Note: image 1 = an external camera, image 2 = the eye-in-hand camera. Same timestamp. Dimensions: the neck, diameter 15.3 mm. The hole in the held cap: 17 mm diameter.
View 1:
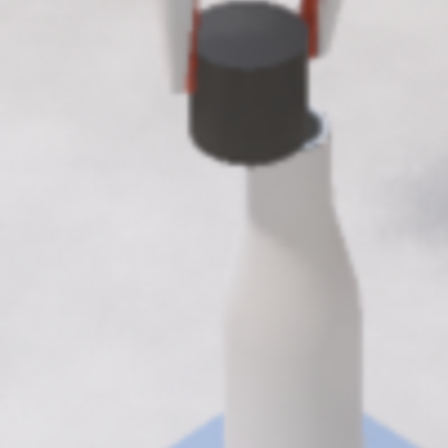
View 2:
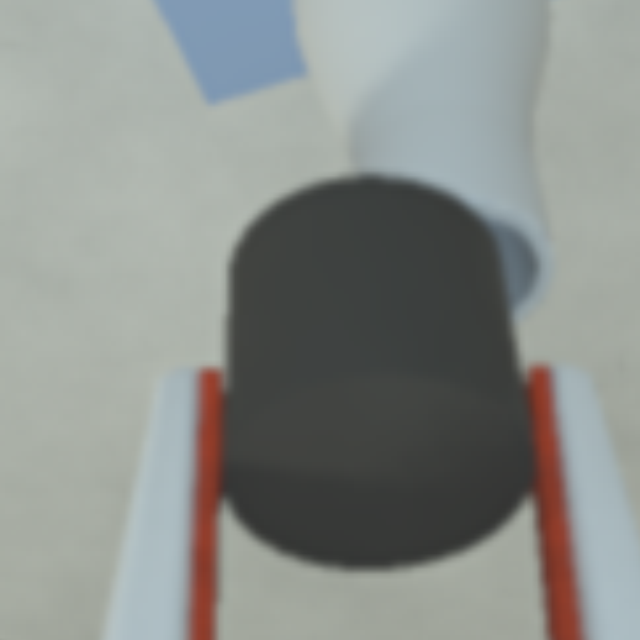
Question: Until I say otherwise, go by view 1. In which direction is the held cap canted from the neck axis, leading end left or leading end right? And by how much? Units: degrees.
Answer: left, 0.7 deg

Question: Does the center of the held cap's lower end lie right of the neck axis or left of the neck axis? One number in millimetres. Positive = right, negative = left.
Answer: -6.8

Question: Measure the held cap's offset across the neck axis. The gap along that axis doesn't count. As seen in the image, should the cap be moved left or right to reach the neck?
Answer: Right

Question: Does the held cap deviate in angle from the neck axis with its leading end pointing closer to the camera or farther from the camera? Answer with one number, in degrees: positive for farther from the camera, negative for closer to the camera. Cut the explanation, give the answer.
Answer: 0.3

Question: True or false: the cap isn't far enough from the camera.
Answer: True

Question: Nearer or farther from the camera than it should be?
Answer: nearer
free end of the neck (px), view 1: (287, 125)
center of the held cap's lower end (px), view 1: (248, 131)
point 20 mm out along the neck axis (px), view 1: (285, 28)
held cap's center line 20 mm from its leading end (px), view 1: (247, 34)
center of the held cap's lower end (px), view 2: (365, 277)
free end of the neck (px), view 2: (458, 275)
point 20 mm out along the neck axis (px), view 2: (482, 471)
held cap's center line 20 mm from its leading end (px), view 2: (379, 477)
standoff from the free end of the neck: 0.6 mm
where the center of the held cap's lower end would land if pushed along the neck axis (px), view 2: (365, 272)
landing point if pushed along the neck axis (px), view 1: (248, 134)

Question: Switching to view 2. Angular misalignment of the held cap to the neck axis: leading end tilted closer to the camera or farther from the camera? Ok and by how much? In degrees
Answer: closer, 0.6 deg

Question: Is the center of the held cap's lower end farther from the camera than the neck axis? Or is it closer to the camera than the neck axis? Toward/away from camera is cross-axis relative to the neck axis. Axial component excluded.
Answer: closer
